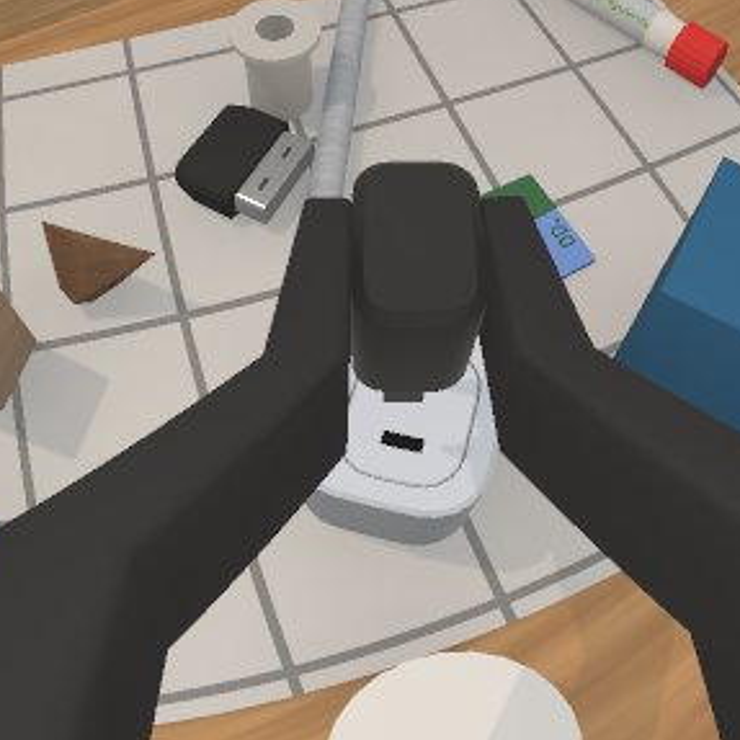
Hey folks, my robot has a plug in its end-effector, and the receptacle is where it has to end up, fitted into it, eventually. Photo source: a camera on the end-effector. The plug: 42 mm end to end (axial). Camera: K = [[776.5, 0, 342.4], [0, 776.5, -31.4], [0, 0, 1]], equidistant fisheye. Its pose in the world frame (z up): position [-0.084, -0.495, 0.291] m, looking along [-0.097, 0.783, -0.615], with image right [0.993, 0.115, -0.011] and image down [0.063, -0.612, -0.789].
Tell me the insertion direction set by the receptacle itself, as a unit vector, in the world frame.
[0.00, 0.00, -1.00]

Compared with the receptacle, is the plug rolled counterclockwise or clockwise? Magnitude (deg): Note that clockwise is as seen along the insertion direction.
Counterclockwise, 15°

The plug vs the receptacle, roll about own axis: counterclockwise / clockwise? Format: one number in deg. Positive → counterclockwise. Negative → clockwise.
15

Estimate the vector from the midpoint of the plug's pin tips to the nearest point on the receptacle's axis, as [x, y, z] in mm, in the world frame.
[2.7, -2.2, 0.0]

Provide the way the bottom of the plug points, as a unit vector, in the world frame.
[0.00, 0.01, -1.00]

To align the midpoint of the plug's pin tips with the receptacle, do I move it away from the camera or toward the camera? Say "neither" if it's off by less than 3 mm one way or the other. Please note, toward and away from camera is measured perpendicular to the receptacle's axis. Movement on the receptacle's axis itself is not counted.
neither

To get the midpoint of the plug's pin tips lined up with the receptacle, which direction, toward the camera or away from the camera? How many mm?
Toward, 2 mm

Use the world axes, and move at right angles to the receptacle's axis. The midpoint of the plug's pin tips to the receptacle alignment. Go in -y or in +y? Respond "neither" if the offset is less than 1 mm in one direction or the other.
-y

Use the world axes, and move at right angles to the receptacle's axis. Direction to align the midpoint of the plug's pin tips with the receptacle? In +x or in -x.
+x
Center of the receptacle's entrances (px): (411, 411)
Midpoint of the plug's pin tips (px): (402, 364)
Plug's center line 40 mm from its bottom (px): (417, 243)
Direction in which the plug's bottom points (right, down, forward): [0.01, 0.78, 0.62]
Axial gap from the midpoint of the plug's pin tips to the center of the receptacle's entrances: 18 mm
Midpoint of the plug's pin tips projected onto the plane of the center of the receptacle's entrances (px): (397, 399)
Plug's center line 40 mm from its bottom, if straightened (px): (418, 240)
